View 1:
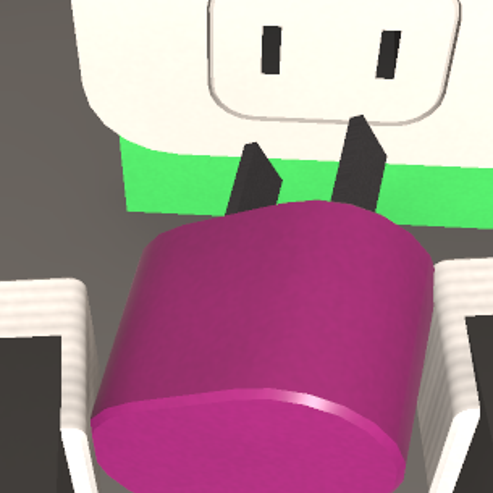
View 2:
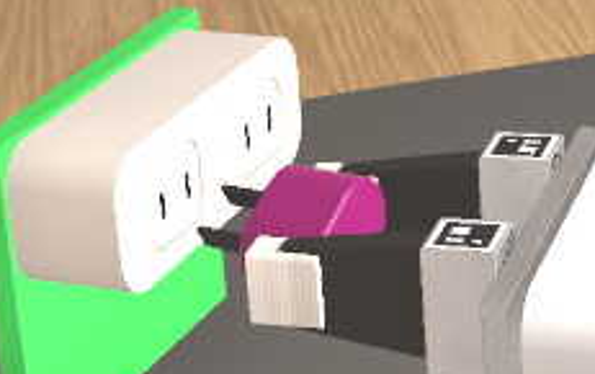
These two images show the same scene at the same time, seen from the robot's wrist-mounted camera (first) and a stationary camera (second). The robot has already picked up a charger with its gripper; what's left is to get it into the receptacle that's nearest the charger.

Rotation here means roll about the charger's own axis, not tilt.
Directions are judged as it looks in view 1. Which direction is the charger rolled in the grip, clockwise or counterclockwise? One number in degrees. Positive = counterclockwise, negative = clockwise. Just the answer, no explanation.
30
